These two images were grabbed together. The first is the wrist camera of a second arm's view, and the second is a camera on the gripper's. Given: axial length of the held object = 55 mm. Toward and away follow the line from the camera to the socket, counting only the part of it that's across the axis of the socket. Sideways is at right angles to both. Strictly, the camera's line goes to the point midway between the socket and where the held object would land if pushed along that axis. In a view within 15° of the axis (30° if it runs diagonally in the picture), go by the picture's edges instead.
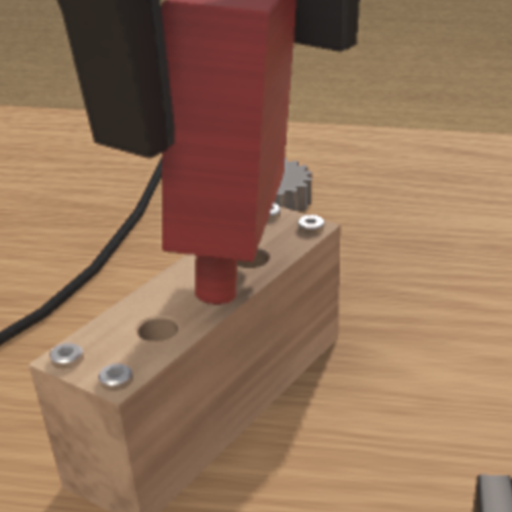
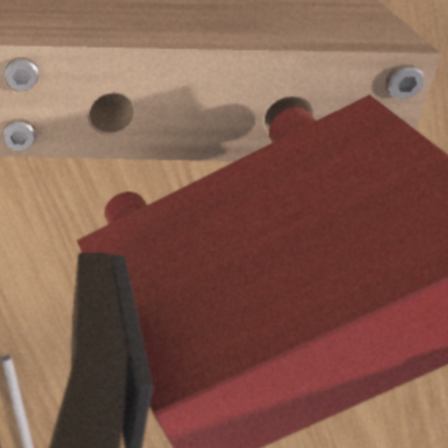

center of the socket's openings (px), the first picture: (206, 290)
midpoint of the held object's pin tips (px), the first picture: (228, 265)
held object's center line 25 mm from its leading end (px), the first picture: (233, 149)
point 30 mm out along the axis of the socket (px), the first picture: (194, 166)
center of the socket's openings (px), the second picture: (199, 116)
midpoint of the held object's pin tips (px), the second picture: (205, 167)
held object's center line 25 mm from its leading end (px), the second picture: (262, 242)
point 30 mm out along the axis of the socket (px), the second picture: (236, 197)
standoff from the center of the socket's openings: 8.7 mm
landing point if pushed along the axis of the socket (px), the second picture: (196, 145)
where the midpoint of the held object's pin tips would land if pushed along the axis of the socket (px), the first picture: (231, 298)
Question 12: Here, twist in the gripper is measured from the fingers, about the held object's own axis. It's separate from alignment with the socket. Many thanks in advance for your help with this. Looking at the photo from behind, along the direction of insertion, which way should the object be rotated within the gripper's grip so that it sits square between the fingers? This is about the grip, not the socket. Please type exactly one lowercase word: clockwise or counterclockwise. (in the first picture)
clockwise
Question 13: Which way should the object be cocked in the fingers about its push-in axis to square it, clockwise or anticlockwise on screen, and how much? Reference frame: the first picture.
clockwise, 27.4°
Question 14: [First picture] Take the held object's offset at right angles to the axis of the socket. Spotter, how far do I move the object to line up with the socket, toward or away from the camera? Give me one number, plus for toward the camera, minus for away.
-4.0 mm
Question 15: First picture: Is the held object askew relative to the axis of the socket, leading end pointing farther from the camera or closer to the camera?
closer
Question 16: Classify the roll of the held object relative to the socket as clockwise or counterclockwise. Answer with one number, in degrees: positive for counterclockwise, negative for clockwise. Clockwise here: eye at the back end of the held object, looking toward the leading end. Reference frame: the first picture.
+27.4
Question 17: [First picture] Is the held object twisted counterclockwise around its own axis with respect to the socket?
yes
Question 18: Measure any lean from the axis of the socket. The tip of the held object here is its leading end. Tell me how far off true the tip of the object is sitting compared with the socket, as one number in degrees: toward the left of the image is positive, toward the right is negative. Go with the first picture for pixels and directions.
6.5°
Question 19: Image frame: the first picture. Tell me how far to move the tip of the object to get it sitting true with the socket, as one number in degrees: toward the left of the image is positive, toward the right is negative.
-6.5°
